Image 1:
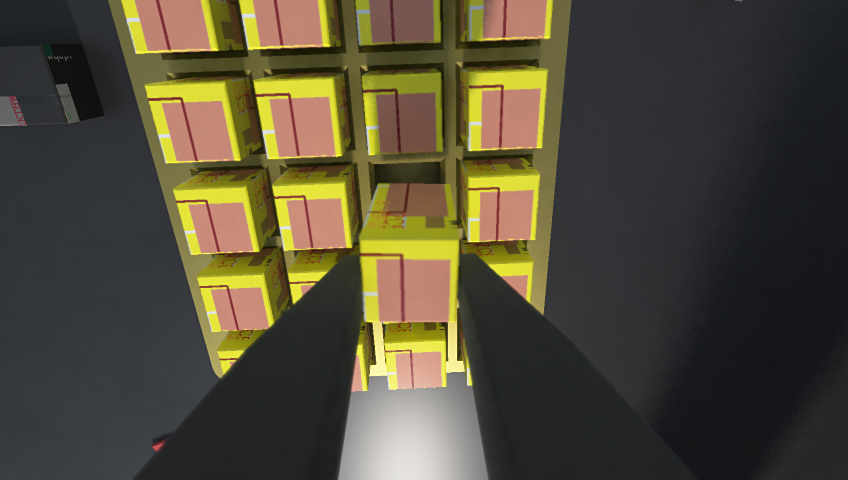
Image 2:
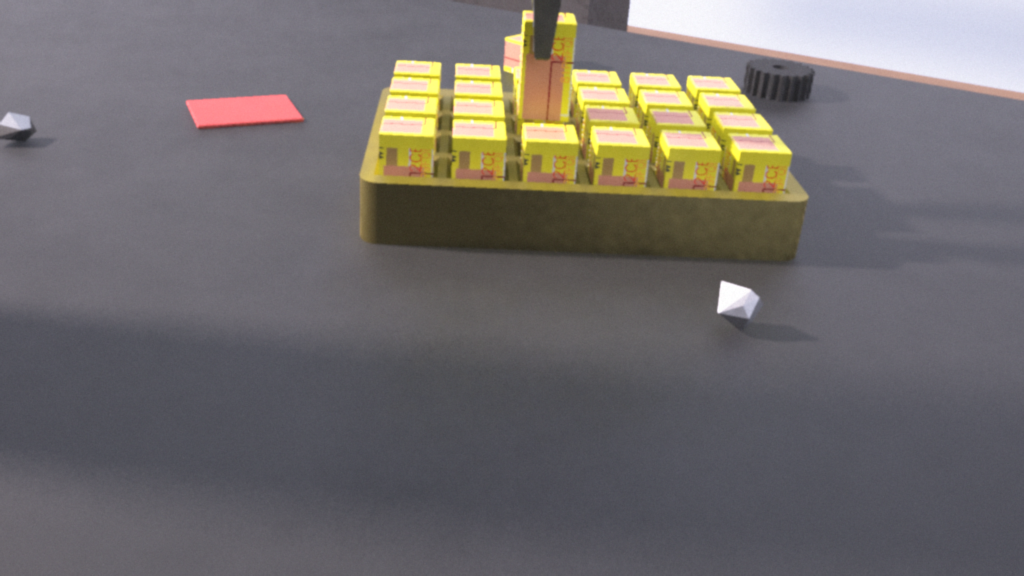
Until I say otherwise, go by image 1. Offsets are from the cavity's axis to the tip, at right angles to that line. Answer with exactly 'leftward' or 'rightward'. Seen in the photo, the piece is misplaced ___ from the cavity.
rightward
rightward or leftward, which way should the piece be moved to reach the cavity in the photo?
leftward
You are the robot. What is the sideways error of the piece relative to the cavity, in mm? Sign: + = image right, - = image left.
+1.9 mm
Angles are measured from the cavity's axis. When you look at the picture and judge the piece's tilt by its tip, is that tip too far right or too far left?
The tip is too far right.
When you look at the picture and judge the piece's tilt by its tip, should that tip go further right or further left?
The tip should go further left.
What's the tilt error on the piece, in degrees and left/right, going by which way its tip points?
2° right
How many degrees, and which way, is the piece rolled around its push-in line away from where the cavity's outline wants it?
2° clockwise.
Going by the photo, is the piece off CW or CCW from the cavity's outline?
It's off 2° CW.
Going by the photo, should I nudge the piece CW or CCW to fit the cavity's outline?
Nudge it 2° CCW.
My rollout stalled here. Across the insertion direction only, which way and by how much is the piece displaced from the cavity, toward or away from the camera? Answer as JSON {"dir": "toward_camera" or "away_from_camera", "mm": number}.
{"dir": "away_from_camera", "mm": 1.7}
